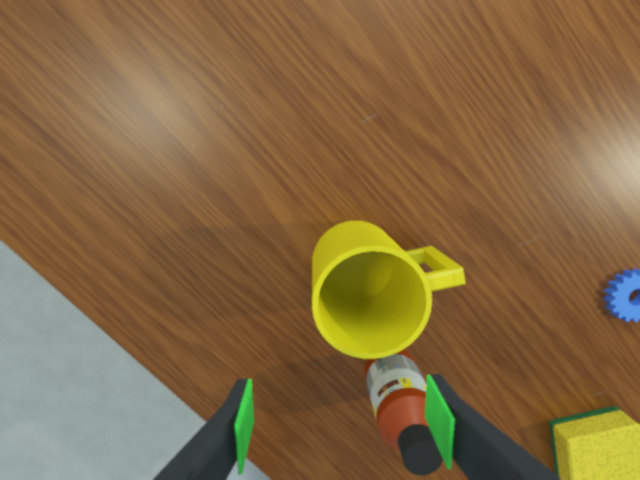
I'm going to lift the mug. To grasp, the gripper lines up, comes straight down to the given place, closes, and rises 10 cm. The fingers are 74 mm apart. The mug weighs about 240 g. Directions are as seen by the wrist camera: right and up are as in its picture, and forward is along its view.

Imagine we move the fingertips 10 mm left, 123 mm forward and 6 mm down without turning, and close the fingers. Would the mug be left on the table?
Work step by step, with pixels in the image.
Open fingertips: (269, 337) and (366, 335)
Their height above the table: 67 mm
Way in: a finger hits the mug at (374, 353).
Answer: Yes.

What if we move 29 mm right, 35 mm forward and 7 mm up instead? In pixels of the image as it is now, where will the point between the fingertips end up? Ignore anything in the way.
(390, 355)

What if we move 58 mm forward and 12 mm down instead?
(334, 375)

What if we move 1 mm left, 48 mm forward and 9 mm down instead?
(333, 376)

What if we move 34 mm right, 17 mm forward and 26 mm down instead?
(409, 436)
